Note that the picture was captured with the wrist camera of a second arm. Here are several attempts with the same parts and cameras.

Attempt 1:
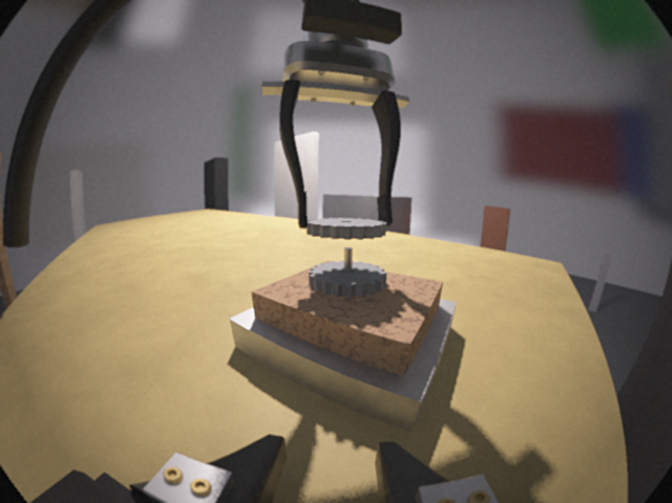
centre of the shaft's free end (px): [348, 248]
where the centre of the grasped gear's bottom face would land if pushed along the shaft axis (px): [345, 247]
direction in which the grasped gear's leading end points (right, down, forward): [-0.01, 0.98, 0.22]

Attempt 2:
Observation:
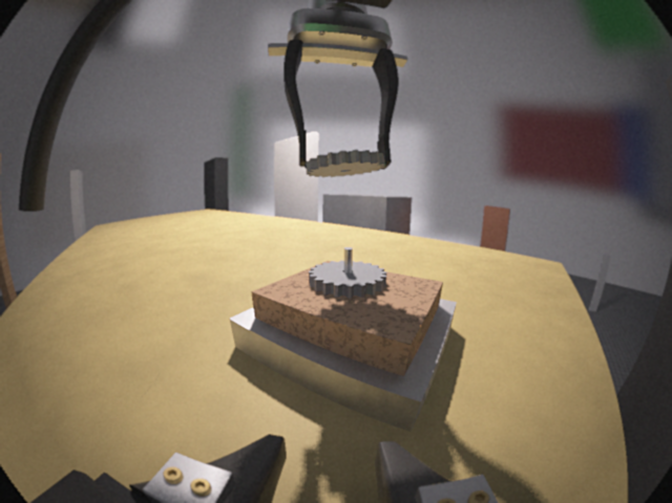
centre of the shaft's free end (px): [348, 248]
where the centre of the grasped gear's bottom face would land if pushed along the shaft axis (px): [344, 245]
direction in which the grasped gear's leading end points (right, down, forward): [0.10, 0.98, 0.15]

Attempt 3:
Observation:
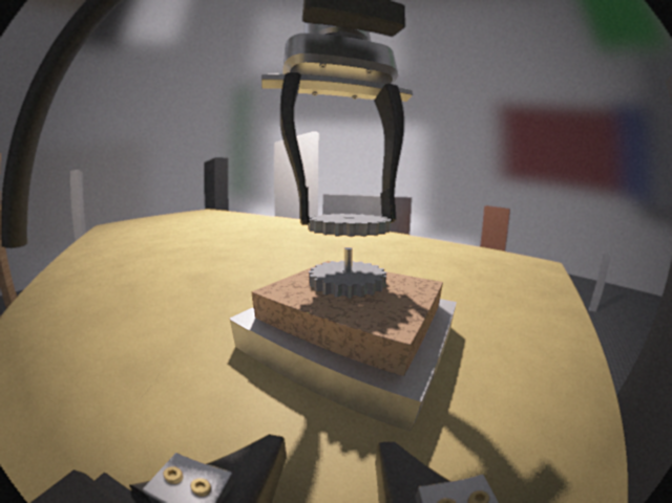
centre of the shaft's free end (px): [348, 248]
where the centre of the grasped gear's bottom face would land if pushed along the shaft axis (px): [348, 248]
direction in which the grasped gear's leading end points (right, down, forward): [-0.01, 0.97, 0.25]

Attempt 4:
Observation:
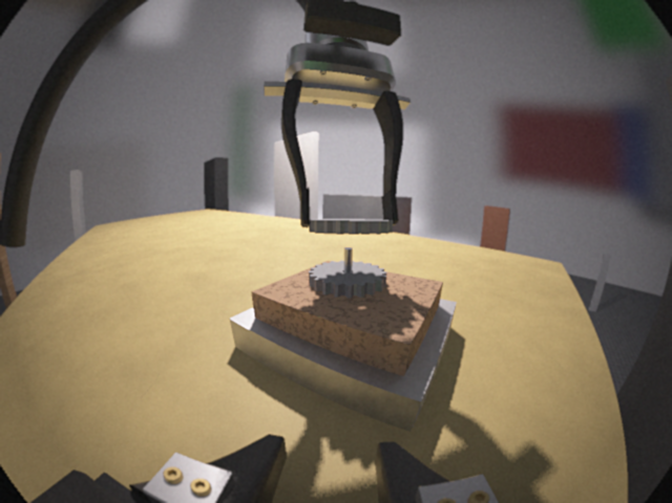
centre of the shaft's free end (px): [348, 248]
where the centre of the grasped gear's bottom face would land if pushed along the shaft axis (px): [350, 249]
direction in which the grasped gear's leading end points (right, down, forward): [0.00, 0.99, 0.14]

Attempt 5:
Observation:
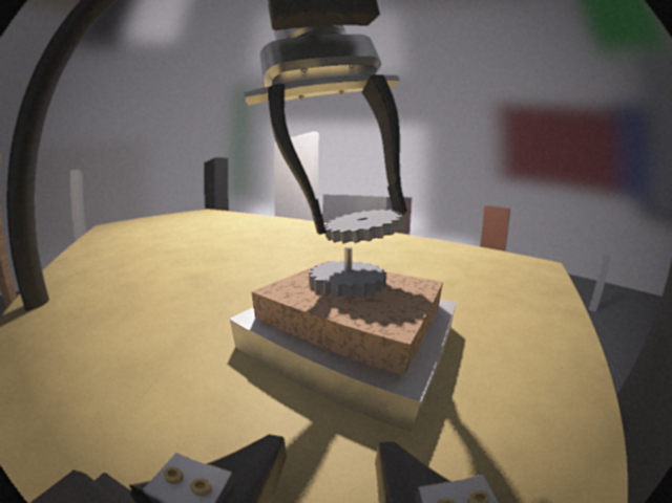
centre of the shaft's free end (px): [348, 248]
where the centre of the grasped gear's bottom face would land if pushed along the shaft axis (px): [363, 246]
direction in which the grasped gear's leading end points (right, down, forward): [0.19, 0.93, 0.33]

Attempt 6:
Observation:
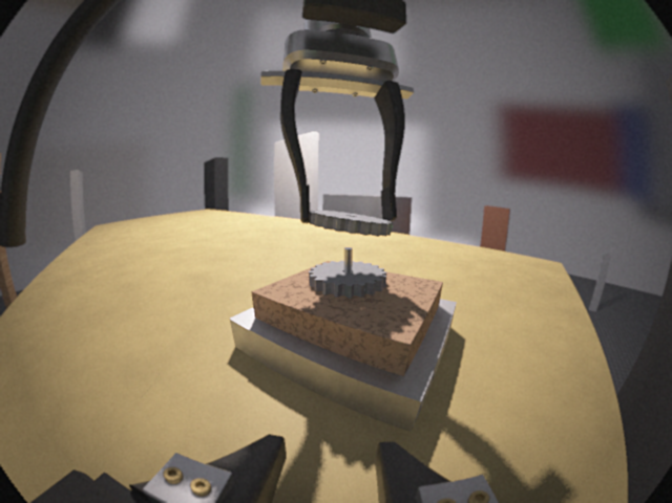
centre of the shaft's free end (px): [348, 248]
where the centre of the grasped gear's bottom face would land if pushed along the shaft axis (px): [349, 249]
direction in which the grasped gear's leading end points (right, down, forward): [-0.13, 0.97, 0.22]

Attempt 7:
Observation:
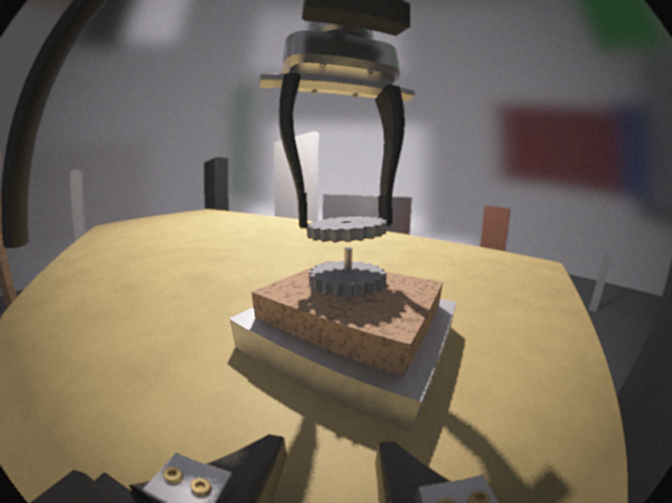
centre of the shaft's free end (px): [348, 248]
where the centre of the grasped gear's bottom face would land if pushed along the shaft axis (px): [346, 247]
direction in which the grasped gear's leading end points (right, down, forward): [0.06, 0.96, 0.26]

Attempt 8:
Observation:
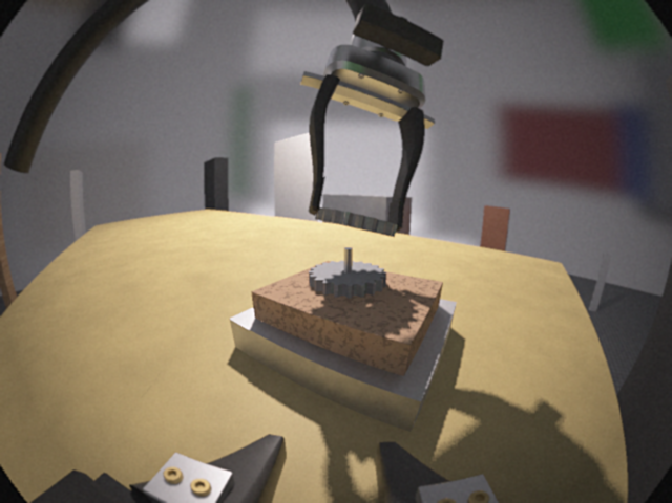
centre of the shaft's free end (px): [348, 248]
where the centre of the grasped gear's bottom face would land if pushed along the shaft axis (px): [354, 248]
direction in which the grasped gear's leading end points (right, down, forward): [-0.22, 0.97, 0.10]
